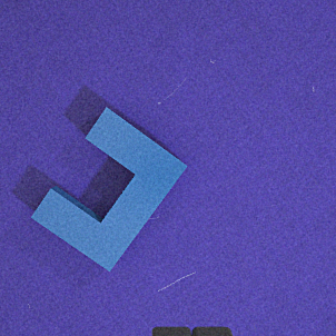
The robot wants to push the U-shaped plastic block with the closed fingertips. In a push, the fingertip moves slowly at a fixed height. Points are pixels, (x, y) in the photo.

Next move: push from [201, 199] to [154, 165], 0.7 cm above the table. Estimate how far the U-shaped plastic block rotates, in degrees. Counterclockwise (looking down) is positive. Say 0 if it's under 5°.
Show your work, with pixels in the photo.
In the photo, it goes mostly left.
The center of mass is at [115, 194].
The push's line passes above the center of mass.
Pushing left, above the center of mass, turns it counterclockwise.
Answer: 25
